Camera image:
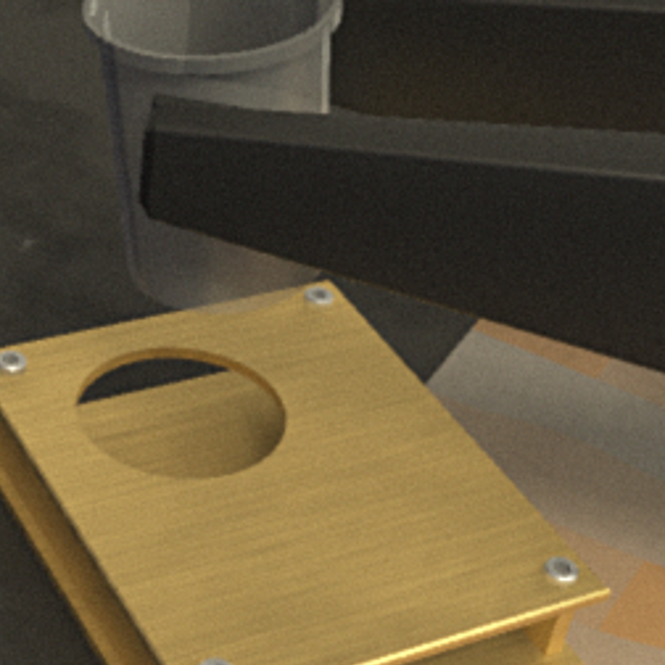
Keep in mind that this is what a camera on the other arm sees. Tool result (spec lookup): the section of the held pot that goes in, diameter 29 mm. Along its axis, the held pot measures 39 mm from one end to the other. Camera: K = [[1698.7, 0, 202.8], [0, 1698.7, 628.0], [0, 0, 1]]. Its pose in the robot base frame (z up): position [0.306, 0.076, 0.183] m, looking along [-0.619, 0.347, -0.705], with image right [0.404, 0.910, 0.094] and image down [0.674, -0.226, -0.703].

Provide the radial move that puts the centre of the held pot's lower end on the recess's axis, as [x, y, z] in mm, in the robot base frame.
[-0.7, -4.3, 0.0]
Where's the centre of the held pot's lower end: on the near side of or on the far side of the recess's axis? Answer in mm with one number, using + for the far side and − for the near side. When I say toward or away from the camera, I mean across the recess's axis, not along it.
1.4
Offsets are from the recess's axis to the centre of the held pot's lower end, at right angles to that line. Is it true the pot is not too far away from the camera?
No
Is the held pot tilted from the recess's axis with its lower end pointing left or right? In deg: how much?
9° right
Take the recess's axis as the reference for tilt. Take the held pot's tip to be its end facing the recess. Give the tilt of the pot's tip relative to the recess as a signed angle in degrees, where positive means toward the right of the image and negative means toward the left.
+9°
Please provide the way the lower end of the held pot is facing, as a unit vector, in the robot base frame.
[0.08, 0.13, -0.99]
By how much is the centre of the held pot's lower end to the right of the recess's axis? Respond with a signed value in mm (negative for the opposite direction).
4.1
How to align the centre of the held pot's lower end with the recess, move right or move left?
Left
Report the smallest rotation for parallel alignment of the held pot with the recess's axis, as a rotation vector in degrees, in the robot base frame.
[-8, 4, 0]
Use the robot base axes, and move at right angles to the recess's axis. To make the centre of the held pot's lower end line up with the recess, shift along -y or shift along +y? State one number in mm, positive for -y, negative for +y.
4.3
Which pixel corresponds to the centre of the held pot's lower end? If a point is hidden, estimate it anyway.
(226, 258)
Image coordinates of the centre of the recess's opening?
(181, 410)
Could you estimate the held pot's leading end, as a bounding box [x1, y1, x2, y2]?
[128, 207, 324, 313]
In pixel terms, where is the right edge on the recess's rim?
(286, 422)
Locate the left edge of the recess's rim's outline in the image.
(76, 398)
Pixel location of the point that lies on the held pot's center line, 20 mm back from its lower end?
(219, 132)
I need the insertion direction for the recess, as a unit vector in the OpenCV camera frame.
[-0.09, 0.70, 0.70]
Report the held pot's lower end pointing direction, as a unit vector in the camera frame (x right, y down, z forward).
[0.06, 0.72, 0.70]
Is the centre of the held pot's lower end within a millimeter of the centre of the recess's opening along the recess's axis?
No
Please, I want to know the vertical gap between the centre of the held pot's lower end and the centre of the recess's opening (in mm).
27.7
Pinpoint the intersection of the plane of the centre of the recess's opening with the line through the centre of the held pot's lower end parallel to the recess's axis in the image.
(208, 408)
